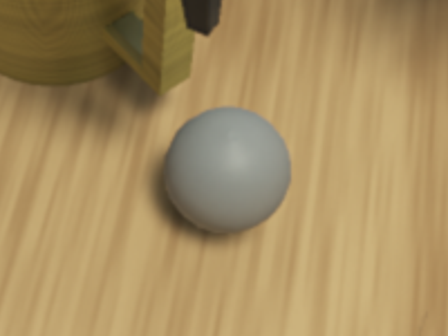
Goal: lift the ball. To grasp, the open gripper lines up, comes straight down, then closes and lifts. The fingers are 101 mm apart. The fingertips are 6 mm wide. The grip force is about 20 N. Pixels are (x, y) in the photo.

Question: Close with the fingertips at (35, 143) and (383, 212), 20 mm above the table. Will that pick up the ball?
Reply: Yes.
